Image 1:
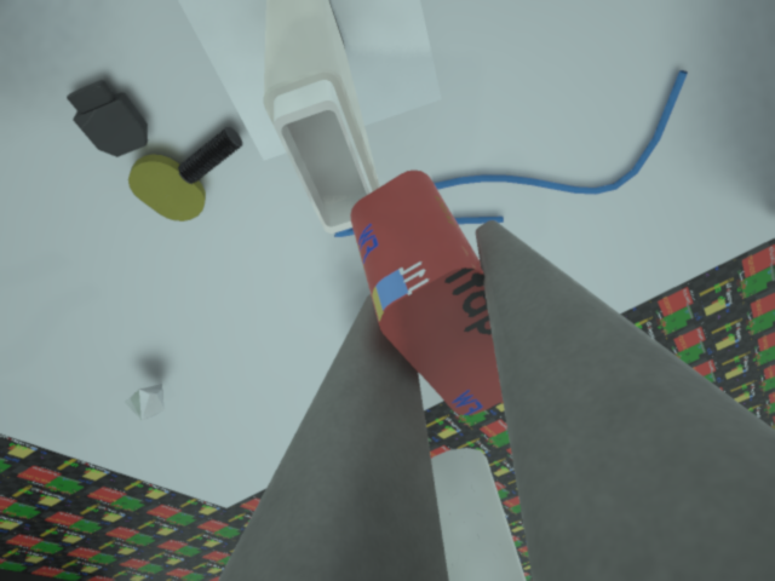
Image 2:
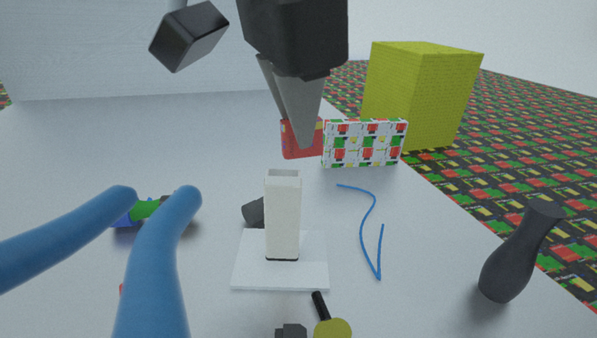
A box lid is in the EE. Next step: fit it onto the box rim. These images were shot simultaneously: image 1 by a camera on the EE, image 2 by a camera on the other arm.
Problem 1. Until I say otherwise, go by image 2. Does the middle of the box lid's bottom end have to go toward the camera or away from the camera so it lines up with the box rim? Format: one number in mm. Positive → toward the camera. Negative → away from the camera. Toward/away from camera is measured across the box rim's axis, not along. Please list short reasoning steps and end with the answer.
Image 2: leading end at x=302, y=153, box rim at x=283, y=172
Image 1: leading end at x=421, y=246, box rim at x=330, y=173
Let g be the gap along the axis, d the offset away from image 2's camera, and s the offset to the right in image 2
s ≈ 17.0 mm
In image 2 it looks 17.8 mm out along the axis: 0.85 g + 0.53 d - 0.02 s = 17.8
In image 1 it looks 17.8 mm across the axis (right is positive): 0.97 d + 0.24 s = 17.8
Solving: g = 12.5 mm, d = 14.1 mm
=> +14.1

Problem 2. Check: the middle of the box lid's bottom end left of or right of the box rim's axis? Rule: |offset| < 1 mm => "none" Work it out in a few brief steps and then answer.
Leading end at x=302, y=153, box rim at x=283, y=172
Gap along the axis ≈ 12.7 mm
Pushed straight on, it lands at x=301, y=165
Its miss has a component of 18.3 px right
Scale that way ≈ 1.07 px/mm
Offset = 18.3 / 1.07 = 17.1 mm
=> Right

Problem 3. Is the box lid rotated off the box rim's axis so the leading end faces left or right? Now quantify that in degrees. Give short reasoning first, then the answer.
Leading end at x=302, y=153
10 mm back along its center line: x=302, y=143
If it were straight, that would be at x=302, y=144
The difference has a component of 0.8 px left
At about 1.09 px/mm, that's 0.8 / 1.09 = 0.7 mm
Its tail end leans asin(0.7 / 10) = 4° that way, so its leading end points right
=> Right, 4 degrees

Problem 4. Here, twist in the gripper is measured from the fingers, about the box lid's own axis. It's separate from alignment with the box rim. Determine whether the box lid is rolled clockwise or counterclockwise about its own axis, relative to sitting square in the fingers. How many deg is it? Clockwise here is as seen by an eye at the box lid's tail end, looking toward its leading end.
Clockwise, 8 degrees

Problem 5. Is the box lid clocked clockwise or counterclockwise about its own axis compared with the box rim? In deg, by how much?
Counterclockwise, 13 degrees

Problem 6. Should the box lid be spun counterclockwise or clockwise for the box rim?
Clockwise

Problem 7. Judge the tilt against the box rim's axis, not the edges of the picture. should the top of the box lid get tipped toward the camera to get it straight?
yes
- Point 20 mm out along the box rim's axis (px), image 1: x=338, y=230
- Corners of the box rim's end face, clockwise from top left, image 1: x=270, y=119, x=333, y=97, x=379, y=218, x=327, y=235
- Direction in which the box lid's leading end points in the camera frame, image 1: [-0.20, -0.63, 0.75]
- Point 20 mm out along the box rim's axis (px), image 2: x=283, y=153
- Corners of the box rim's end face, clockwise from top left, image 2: x=266, y=168, x=300, y=169, x=300, y=177, x=265, y=176
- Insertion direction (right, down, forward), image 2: [-0.04, 0.85, 0.52]
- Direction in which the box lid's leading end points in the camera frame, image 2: [0.03, 0.89, 0.46]
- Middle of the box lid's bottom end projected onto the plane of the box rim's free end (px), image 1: x=411, y=212

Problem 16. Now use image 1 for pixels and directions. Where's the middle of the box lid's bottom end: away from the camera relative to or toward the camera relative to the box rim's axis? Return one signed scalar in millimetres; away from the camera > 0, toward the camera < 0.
+15.3

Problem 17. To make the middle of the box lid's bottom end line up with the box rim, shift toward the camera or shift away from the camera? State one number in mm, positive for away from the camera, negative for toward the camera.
-15.3

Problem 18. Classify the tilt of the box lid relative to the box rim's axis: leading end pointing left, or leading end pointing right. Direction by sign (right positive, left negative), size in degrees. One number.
-3

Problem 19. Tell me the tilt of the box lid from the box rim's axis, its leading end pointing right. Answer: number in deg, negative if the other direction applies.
-3
